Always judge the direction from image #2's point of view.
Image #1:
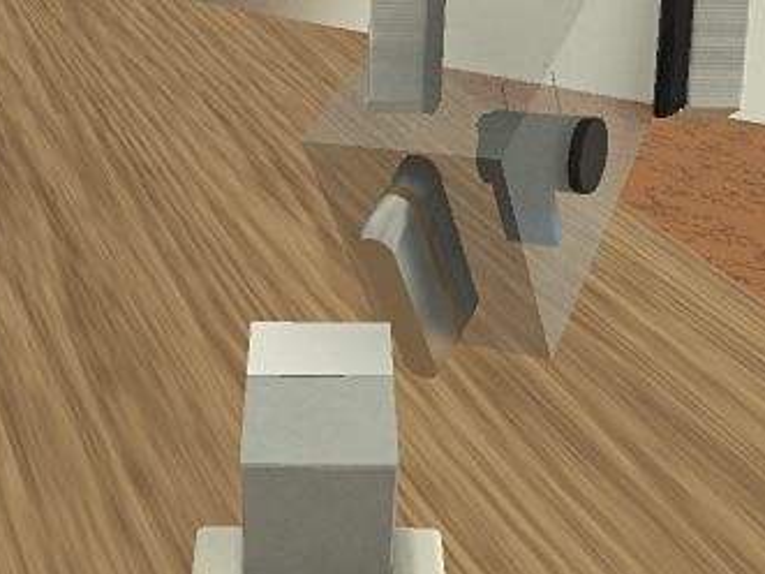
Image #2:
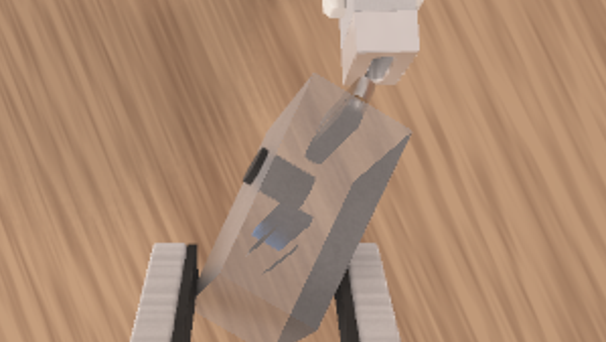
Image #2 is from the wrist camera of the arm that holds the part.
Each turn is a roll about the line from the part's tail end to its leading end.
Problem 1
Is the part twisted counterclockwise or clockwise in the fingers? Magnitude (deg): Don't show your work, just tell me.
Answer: Clockwise, 19.8°
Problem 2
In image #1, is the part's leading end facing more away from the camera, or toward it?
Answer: Toward
